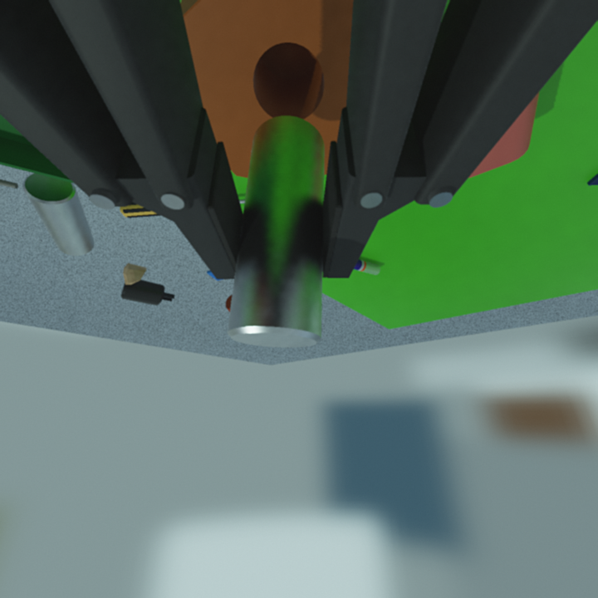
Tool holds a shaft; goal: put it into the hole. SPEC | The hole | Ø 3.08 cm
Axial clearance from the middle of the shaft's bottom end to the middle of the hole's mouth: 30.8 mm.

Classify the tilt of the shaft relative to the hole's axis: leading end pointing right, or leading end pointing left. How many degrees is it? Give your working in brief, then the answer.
Leading end at x=288, y=147
50 mm back along its center line: x=280, y=257
If it were straight, that would be at x=288, y=252
The difference has a component of 7.9 px left
At about 2.94 px/mm, that's 7.9 / 2.94 = 2.7 mm
Its tail end leans asin(2.7 / 50) = 3° that way, so its leading end points right
Final answer: 3° right

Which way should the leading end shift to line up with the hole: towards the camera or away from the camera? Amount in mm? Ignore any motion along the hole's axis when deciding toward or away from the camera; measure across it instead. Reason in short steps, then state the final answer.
Leading end at x=288, y=147, hole at x=288, y=87
Gap along the axis ≈ 30.8 mm
Pushed straight in, it lands at x=289, y=100
Its miss has a component of 12.8 px away from the camera
Scale that way ≈ 2.46 px/mm
Offset = 12.8 / 2.46 = 5.2 mm
Final answer: 5.2 mm towards

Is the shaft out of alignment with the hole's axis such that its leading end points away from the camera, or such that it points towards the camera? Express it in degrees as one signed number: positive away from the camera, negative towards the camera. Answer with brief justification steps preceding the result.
If it were straight, the shaft would be seen about 38° from end-on
It's seen about 42° from end-on
Its tail end leans 42 - 38 = 4° away from the camera, so its leading end points towards the camera
Final answer: -4

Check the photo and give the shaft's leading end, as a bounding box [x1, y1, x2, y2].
[256, 116, 321, 172]

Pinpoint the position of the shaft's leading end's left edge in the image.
x=256, y=145

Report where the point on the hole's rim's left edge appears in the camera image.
x=253, y=86

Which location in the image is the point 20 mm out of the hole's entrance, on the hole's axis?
x=288, y=117

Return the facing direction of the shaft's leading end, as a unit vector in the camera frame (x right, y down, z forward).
[0.05, -0.95, 0.32]
